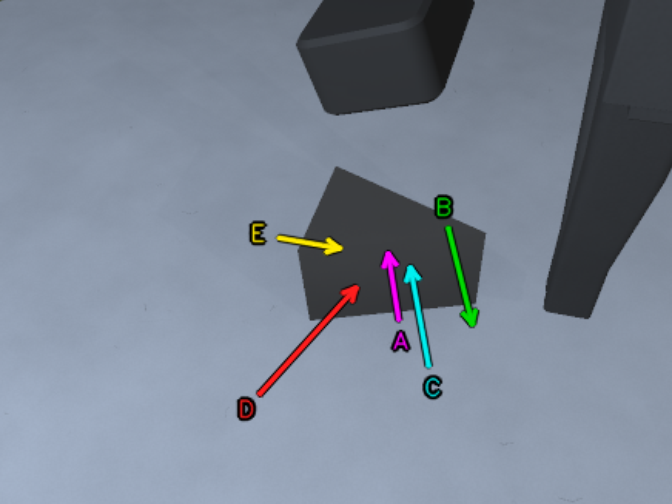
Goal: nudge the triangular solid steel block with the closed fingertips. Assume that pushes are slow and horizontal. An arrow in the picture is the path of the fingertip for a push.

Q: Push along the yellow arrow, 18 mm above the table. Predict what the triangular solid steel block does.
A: It slides along with almost no turn.
